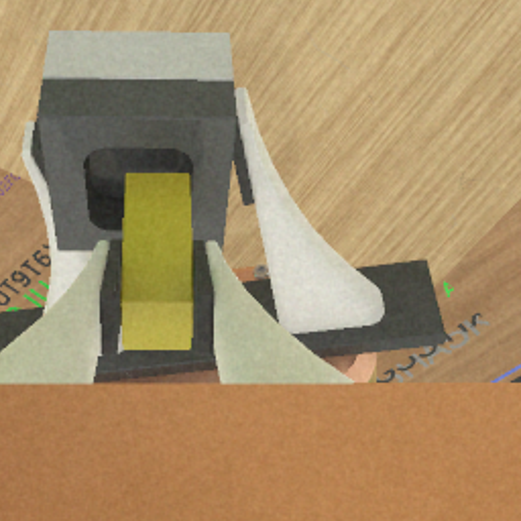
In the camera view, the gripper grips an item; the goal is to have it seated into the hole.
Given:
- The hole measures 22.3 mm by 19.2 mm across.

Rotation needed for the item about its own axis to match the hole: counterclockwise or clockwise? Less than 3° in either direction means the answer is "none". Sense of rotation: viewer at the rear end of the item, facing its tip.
none
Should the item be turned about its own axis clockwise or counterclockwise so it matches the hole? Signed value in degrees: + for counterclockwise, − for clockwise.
0
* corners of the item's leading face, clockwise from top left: [125, 171], [190, 172], [187, 225], [127, 225]
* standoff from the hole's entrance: 0.2 mm
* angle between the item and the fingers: 34°
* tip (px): [157, 199]
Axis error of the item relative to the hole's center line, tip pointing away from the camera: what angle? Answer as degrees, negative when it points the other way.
0
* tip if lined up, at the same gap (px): [139, 192]
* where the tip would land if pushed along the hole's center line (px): [157, 198]
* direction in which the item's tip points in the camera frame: [-0.02, -0.77, 0.64]
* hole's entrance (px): [139, 192]
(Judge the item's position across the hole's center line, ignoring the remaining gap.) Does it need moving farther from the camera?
No.
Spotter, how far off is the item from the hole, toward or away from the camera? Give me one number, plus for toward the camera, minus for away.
-1.7 mm
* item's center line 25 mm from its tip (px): [157, 313]
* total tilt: 0°
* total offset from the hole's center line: 3.8 mm
